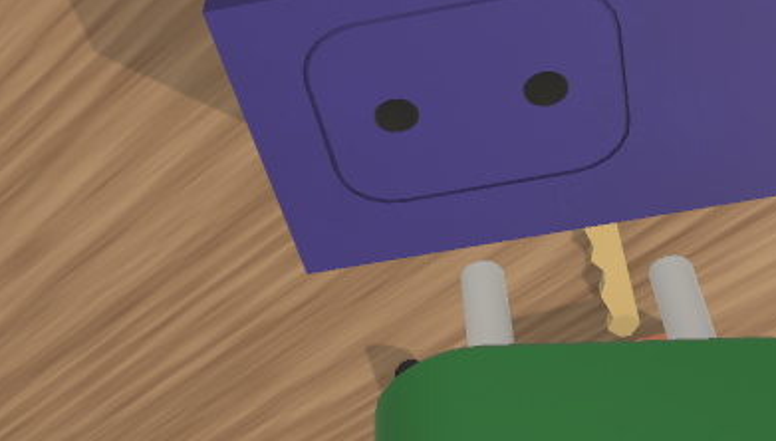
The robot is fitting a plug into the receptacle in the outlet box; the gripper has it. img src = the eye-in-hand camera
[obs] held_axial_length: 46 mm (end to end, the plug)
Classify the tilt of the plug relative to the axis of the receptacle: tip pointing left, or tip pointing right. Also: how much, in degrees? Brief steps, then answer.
Tip at x=575, y=268
10 mm back along its center line: x=594, y=354
If it were straight, that would be at x=595, y=355
The difference has a component of 0.0 px left
At about 10.85 px/mm, that's 0.0 / 10.85 = 0.0 mm
Its tail end leans asin(0.0 / 10) = 0° that way
Answer: 0°
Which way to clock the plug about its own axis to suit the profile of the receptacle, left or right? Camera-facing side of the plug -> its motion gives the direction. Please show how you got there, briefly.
Across its tip, its midline runs from x=461, y=272 to x=689, y=265
Matched to the receptacle, that would run from x=462, y=287 to x=690, y=250
So it's rolled about 12° right
Answer: Left
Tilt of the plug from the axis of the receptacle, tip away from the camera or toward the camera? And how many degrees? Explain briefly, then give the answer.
If it were straight, the plug would be seen about 52° from end-on
It's seen about 51° from end-on
Its tail end leans 52 - 51 = 1° toward the camera, so its tip points away from the camera
Answer: 1° away
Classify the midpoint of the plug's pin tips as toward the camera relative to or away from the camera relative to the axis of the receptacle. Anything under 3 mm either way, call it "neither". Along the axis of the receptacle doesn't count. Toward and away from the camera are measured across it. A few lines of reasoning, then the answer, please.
Tip at x=575, y=268, receptacle at x=470, y=102
Gap along the axis ≈ 28.2 mm
Pushed straight in, it lands at x=534, y=85
Its miss has a component of 6.6 px toward the camera
Scale that way ≈ 6.02 px/mm
Offset = 6.6 / 6.02 = 1.1 mm
Answer: neither
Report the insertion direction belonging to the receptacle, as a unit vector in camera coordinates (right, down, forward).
[-0.04, -0.57, 0.82]
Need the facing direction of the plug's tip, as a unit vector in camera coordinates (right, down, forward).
[-0.03, -0.56, 0.83]
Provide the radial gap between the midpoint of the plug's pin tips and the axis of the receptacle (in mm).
8.3
